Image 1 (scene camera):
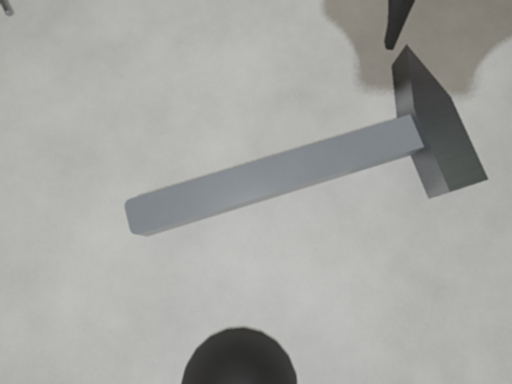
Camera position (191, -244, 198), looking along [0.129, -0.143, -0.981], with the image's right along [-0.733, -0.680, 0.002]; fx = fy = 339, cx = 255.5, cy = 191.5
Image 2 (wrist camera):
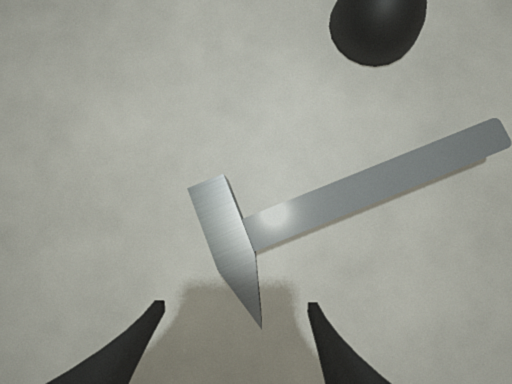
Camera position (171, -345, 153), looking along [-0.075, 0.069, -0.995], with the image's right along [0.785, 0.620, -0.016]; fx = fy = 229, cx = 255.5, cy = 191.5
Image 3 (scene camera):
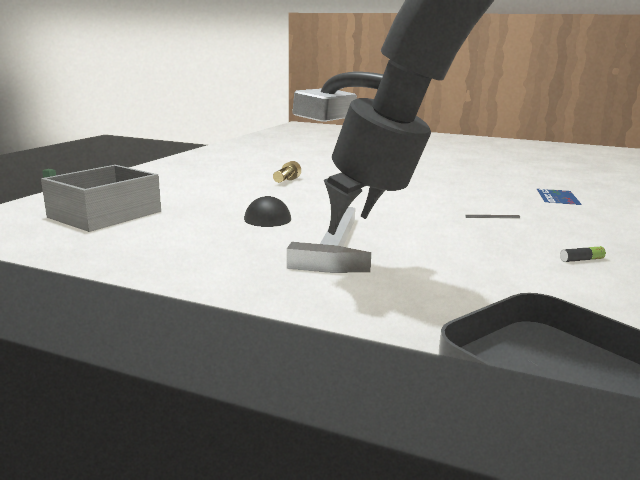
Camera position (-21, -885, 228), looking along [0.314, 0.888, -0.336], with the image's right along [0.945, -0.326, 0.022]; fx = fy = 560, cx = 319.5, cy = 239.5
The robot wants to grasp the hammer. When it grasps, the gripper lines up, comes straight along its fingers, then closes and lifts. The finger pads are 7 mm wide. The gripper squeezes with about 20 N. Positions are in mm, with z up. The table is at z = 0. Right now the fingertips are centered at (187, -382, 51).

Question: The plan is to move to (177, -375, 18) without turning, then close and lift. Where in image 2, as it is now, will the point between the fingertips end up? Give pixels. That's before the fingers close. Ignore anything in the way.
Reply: (235, 262)

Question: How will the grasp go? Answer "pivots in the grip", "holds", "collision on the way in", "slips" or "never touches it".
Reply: holds
